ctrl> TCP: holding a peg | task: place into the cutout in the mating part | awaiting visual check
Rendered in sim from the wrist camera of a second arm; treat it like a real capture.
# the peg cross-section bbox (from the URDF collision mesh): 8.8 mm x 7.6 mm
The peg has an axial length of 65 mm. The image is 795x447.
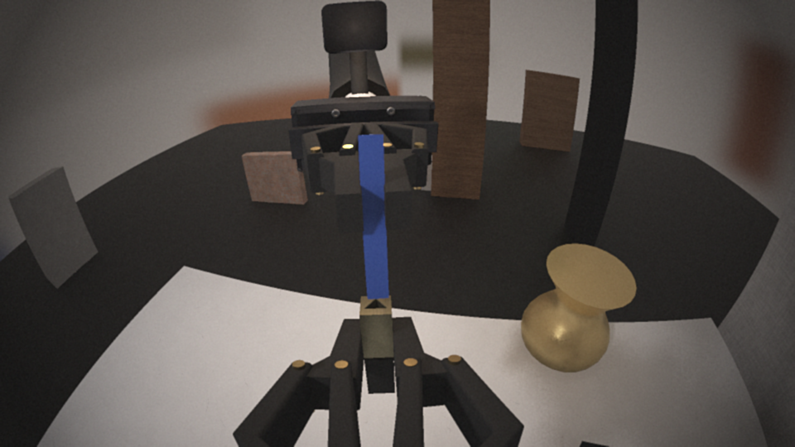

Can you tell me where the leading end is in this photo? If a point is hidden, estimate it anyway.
(377, 295)
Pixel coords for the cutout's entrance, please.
(375, 304)
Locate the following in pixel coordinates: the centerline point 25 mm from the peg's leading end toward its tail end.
(374, 239)
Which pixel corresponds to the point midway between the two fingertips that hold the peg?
(374, 212)
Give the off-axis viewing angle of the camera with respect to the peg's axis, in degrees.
59
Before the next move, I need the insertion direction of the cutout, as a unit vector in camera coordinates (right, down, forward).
[0.02, 0.95, 0.30]
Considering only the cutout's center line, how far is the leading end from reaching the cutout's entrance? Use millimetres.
4.0 mm
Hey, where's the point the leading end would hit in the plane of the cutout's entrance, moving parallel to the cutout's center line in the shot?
(378, 303)
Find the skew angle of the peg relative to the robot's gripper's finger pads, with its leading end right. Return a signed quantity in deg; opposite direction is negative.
0
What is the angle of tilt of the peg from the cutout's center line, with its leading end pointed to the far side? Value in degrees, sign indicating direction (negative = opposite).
0
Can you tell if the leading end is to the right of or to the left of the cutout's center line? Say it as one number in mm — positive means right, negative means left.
+1.2
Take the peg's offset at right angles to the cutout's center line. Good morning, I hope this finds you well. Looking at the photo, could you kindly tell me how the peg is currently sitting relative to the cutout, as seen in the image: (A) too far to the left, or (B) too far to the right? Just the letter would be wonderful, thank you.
B
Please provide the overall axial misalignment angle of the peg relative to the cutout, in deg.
0
